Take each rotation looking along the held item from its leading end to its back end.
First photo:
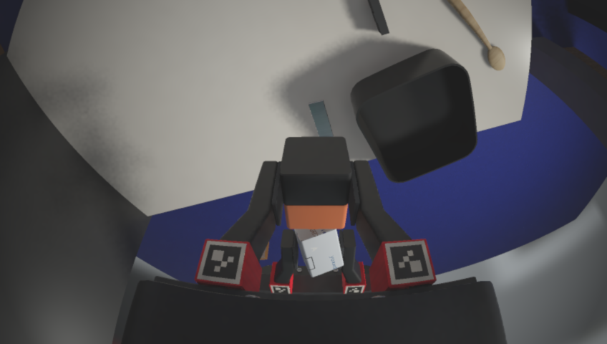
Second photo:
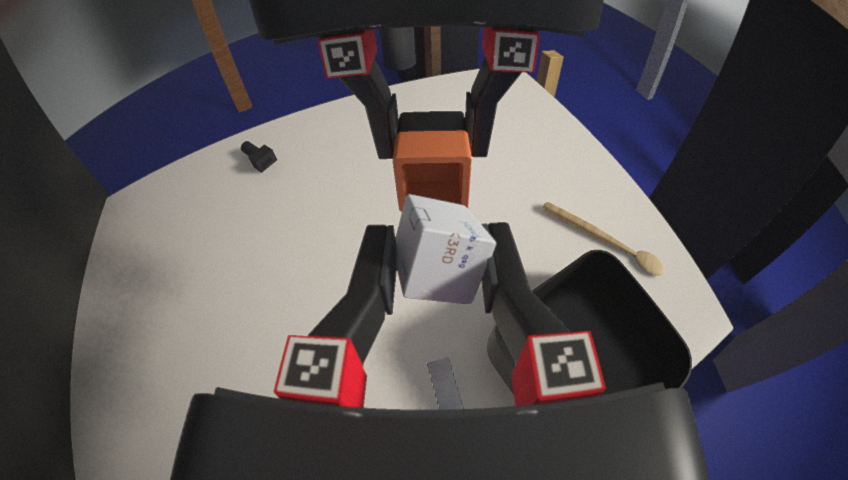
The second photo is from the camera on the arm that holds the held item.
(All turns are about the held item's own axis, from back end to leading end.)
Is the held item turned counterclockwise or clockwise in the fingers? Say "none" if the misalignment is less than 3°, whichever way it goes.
counterclockwise
